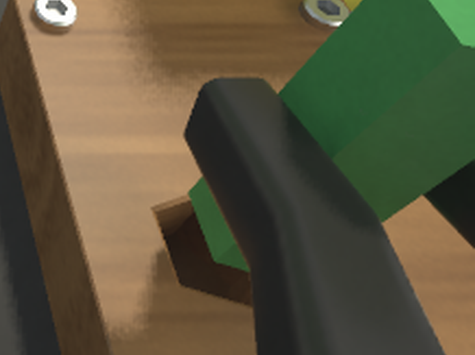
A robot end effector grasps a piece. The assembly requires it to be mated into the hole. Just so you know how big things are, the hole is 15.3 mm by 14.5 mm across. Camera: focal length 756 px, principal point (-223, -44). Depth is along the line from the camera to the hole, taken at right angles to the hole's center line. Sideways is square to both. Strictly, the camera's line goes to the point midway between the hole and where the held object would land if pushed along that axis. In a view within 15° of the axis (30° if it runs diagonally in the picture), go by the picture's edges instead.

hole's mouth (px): (219, 245)
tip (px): (249, 225)
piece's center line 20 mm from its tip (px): (340, 144)
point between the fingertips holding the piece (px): (320, 111)
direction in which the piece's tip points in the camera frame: [0.00, 0.67, 0.74]
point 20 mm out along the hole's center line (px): (297, 174)
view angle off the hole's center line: 35°
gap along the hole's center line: 7.8 mm
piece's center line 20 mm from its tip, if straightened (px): (340, 144)
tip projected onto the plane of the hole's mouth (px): (221, 250)
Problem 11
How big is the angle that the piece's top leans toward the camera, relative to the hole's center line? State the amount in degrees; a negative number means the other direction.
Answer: 0
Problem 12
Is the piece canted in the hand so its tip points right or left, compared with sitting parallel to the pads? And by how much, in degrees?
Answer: 0°
